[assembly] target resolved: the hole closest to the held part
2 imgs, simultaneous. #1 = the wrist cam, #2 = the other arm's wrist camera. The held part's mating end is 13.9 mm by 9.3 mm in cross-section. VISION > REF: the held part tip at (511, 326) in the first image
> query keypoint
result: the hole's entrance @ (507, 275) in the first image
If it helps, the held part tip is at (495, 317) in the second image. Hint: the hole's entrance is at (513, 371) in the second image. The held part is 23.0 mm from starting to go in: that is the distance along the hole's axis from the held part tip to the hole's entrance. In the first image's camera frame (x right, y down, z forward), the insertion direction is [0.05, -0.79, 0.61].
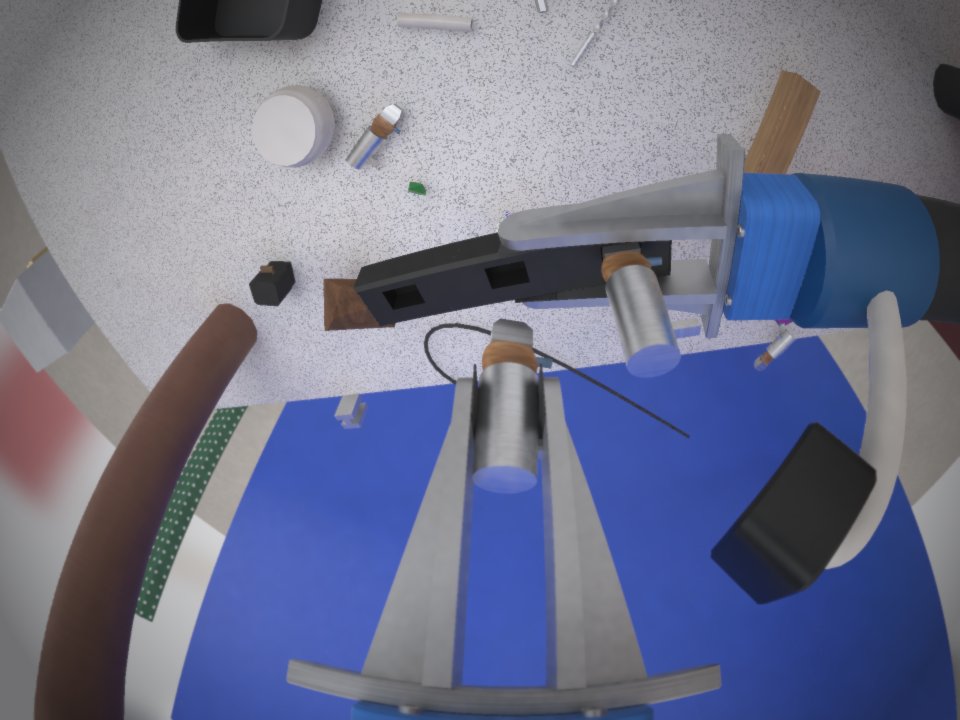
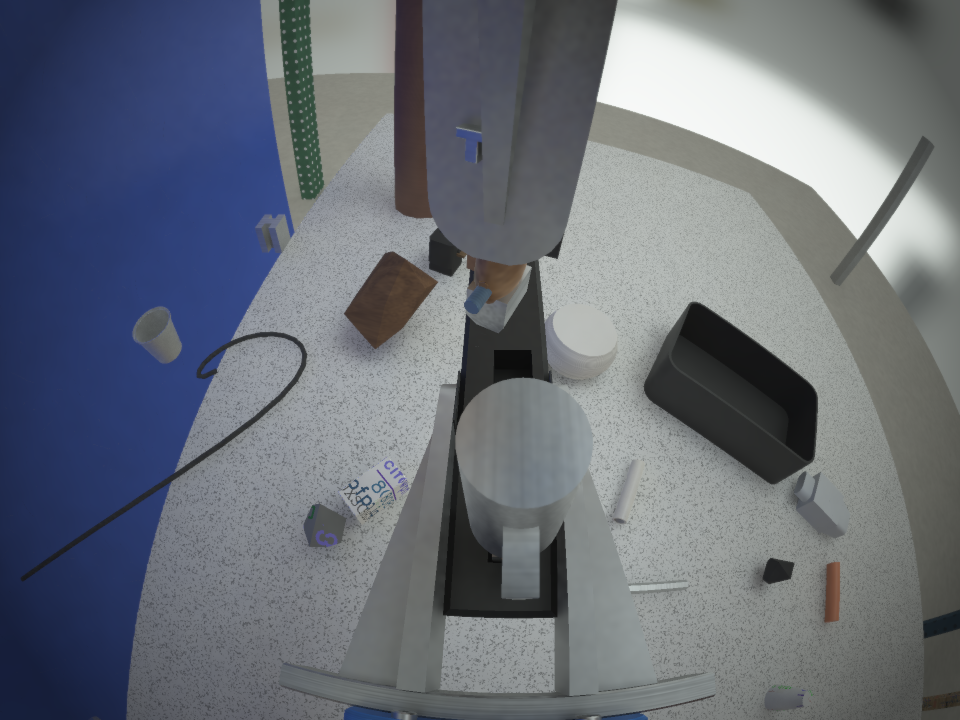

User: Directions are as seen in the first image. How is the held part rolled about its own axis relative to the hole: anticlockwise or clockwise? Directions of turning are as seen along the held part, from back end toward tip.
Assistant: clockwise
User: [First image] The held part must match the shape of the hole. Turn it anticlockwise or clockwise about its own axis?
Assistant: anticlockwise
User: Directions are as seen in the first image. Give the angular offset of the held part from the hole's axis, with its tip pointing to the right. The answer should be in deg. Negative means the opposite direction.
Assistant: 1
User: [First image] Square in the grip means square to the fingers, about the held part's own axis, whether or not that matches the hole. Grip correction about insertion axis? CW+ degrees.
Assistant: -11°
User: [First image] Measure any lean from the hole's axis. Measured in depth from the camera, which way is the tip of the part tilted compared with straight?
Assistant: Away from the camera
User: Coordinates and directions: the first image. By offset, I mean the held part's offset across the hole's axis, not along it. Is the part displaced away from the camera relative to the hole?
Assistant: Yes
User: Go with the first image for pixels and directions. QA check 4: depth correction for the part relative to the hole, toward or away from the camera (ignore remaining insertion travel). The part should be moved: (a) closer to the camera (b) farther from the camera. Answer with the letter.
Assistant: a
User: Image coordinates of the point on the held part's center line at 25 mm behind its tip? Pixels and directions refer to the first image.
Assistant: (509, 378)
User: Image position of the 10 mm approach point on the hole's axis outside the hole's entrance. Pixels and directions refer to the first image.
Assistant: (507, 292)
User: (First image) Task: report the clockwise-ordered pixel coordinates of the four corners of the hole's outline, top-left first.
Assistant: (484, 268), (523, 260), (530, 282), (492, 289)
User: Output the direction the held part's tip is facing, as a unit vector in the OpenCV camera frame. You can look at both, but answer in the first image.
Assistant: [0.08, -0.72, 0.69]
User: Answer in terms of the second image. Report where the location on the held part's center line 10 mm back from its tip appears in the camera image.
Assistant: (499, 286)
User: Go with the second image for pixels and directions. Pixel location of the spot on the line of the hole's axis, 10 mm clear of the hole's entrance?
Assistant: (513, 350)
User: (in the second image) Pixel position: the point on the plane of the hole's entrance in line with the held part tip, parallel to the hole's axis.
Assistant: (496, 371)
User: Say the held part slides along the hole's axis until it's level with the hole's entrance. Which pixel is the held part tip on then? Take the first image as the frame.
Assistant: (510, 284)
